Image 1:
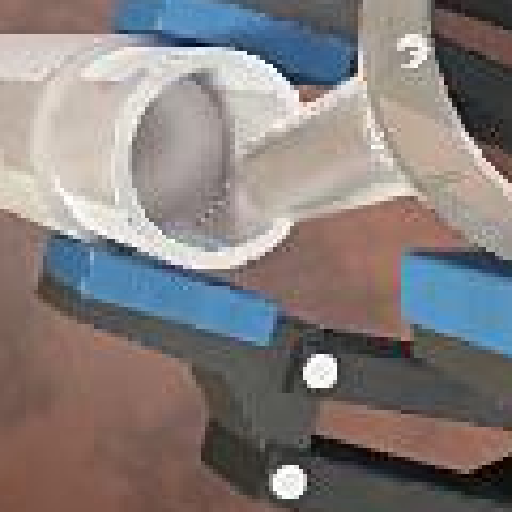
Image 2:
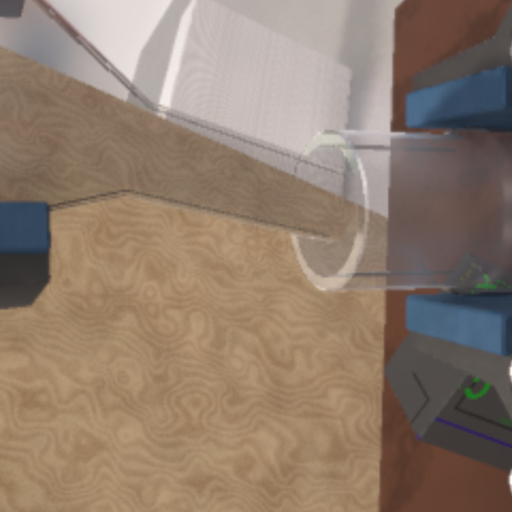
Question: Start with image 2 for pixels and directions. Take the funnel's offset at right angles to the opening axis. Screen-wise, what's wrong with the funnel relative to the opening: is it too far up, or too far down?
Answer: It's too far up on the screen.

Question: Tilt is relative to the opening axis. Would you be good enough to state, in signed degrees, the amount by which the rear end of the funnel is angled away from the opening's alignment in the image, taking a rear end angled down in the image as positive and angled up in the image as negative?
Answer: -14°

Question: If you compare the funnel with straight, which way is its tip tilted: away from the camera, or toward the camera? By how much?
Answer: Toward the camera, 5 degrees

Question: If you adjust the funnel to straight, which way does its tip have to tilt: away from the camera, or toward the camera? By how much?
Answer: Away from the camera, 5 degrees

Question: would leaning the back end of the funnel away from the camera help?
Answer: no

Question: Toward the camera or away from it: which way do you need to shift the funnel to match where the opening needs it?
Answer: Away

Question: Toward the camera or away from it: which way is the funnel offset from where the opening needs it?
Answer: Toward

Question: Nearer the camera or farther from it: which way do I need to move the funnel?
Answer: Farther from it.
